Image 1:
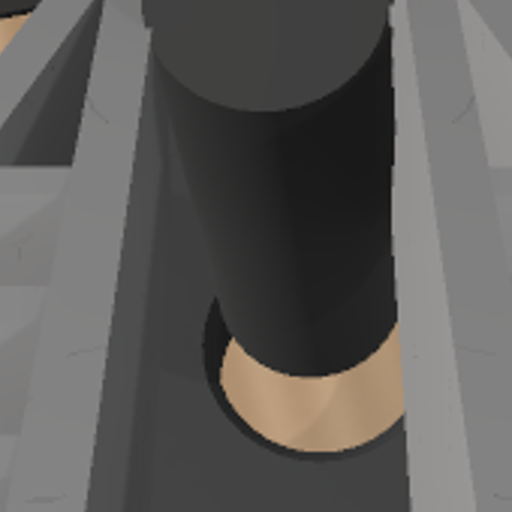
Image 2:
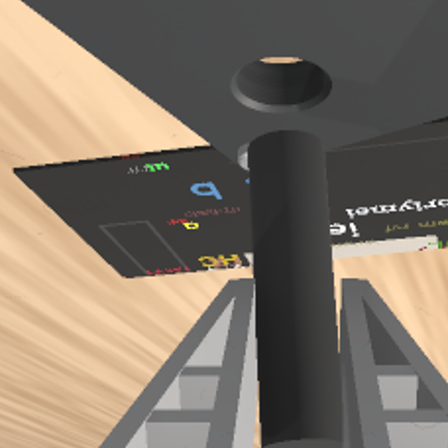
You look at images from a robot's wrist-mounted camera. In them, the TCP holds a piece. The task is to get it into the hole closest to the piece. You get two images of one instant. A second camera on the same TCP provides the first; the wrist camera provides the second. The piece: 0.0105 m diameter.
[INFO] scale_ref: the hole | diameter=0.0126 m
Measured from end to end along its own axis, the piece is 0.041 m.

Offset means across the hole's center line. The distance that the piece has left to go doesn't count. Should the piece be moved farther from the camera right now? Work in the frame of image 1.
No
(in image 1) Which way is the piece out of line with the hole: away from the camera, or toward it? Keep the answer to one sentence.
It is out of line away from the camera.
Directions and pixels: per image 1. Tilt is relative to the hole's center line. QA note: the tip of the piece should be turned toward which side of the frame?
Left
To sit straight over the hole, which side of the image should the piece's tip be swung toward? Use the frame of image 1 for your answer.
Left
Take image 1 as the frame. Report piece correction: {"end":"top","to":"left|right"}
{"end":"top","to":"right"}
